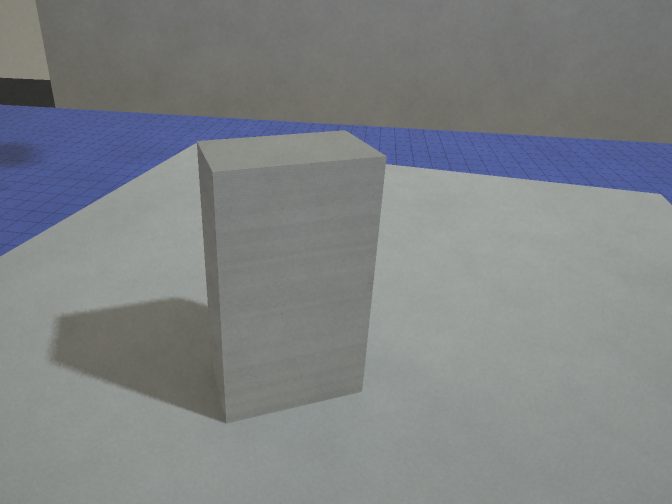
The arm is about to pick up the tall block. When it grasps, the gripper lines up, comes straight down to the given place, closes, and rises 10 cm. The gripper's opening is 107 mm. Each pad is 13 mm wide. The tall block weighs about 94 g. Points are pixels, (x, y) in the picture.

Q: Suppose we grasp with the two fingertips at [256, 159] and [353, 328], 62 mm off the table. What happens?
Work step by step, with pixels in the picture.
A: Way in: clear.
The fingers overlap it by 21 mm from their tips.
Width at the pads: 27 mm
Once gripped, the pads press on it head-on.
Weight: about 94 g
Center of mass: [286, 276], 1 mm horizontally from the middle of where it's gripped
The pads can hold that.
Answer: It's held firmly, and lifts cleanly.
